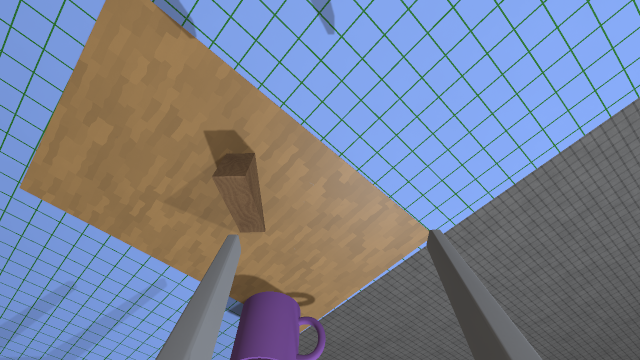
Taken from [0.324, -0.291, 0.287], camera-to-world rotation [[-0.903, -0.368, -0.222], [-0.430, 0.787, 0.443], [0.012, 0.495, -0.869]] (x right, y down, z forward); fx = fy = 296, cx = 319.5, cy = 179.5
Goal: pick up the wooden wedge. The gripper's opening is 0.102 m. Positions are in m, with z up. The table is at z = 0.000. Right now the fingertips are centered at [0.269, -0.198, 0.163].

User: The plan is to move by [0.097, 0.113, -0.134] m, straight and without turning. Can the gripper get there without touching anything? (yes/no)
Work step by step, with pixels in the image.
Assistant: Path of the gripper's tip: [333, 239] to [193, 198]
Height above the table: 0.163 m to 0.030 m
After 0.188 m, a finger hits the wooden wedge at [251, 194].
Answer: no

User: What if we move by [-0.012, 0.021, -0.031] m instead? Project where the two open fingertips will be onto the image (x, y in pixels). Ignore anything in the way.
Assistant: [256, 238] and [408, 234]

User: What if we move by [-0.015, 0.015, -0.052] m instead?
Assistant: [269, 213] and [409, 210]

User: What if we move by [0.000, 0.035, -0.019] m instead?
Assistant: [230, 258] and [386, 254]

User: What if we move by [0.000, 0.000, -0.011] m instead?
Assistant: [243, 229] and [421, 225]
